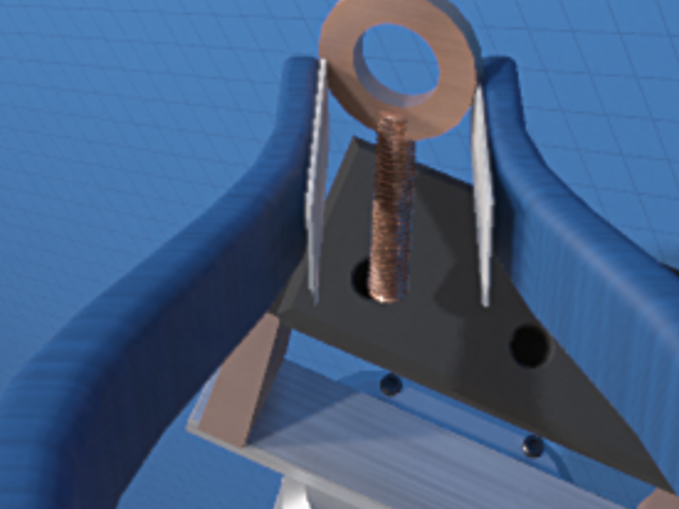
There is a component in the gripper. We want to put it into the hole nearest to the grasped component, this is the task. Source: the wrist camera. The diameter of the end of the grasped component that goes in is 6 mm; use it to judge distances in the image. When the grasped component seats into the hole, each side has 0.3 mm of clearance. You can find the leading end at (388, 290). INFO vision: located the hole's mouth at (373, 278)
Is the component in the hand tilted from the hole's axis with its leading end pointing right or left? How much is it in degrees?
Left, 1°

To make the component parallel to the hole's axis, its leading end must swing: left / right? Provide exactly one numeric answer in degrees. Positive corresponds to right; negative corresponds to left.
1

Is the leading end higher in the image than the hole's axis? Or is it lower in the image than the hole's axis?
Lower

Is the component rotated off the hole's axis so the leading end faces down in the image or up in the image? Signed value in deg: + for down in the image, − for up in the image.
45

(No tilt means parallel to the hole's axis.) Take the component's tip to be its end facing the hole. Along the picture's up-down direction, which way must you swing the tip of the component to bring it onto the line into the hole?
Upward

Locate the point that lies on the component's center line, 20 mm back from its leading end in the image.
(394, 178)

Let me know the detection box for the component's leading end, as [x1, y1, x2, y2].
[369, 277, 407, 303]

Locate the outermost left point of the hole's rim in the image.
(353, 278)

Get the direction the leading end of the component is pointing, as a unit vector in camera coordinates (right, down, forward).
[-0.04, 0.91, 0.40]

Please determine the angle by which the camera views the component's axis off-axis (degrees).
51°

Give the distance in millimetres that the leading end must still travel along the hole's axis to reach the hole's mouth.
Hard to tell when looking along the axis: probably 8 to 31 mm. A look from the side would help.

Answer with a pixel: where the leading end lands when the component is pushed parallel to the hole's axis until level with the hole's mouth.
(386, 300)
